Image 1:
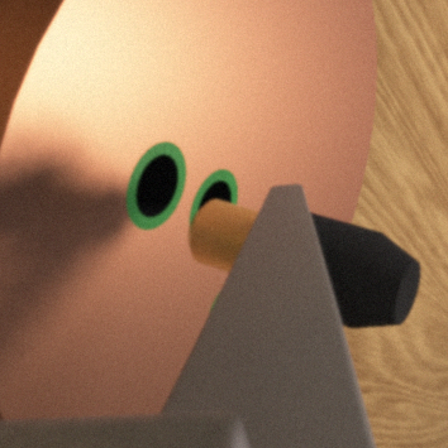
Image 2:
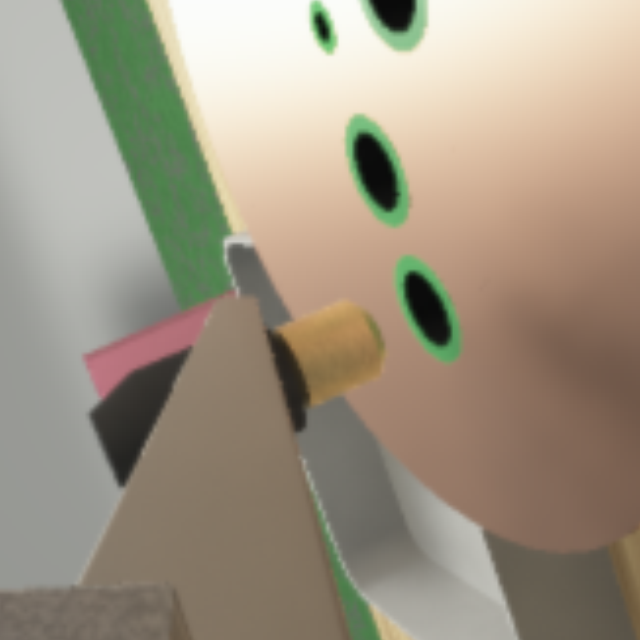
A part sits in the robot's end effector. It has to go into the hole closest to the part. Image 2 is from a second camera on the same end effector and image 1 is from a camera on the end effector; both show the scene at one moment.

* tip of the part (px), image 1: [201, 228]
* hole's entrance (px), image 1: [157, 186]
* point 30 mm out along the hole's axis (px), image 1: [299, 234]
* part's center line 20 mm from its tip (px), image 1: [300, 259]
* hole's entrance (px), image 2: [426, 309]
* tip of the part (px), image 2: [370, 334]
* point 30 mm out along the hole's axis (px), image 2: [241, 396]
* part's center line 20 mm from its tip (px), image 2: [237, 392]
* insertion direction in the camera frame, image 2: [0.89, -0.40, 0.23]
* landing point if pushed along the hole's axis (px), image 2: [439, 302]
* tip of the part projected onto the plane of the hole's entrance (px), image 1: [152, 211]

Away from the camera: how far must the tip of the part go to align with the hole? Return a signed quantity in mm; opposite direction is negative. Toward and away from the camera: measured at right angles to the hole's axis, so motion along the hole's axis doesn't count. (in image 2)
4.7

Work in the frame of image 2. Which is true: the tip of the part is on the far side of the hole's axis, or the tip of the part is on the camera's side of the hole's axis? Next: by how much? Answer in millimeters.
4.7 mm to the camera's side

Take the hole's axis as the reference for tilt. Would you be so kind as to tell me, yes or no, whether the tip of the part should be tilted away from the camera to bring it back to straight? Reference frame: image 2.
Yes

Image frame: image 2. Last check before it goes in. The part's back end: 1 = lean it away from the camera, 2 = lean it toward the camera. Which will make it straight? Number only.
2

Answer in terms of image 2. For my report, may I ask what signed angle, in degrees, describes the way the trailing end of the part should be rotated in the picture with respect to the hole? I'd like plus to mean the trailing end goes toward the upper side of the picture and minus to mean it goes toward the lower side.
-1.5°

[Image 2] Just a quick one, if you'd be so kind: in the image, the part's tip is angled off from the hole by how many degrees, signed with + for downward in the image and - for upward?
+1.5°
